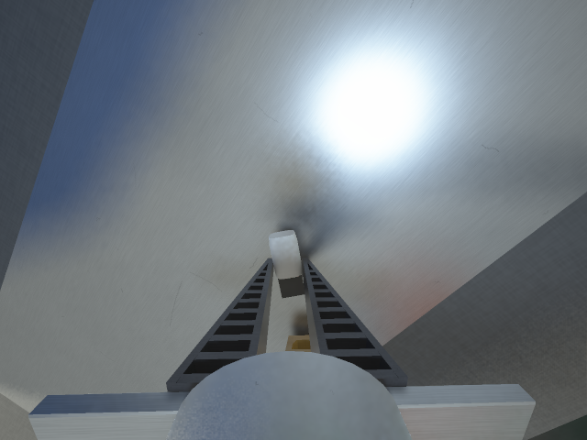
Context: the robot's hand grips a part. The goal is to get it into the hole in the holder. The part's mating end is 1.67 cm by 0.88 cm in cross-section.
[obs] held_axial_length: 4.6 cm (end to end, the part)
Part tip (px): (293, 293)
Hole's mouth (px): (303, 344)
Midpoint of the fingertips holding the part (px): (287, 263)
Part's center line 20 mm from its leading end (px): (288, 268)
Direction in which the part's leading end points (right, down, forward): [0.17, 0.95, 0.26]
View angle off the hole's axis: 47 degrees
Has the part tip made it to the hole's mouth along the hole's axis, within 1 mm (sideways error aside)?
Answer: No
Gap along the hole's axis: 45 mm
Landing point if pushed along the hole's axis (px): (303, 342)
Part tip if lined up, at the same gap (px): (293, 294)
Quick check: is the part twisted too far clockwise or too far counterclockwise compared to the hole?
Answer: counterclockwise
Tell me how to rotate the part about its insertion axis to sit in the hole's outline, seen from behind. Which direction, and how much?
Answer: Clockwise, 11 degrees
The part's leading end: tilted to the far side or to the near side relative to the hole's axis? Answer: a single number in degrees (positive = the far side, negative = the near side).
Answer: 0
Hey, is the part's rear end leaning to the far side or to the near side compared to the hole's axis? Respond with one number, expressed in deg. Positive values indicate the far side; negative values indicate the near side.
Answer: 0
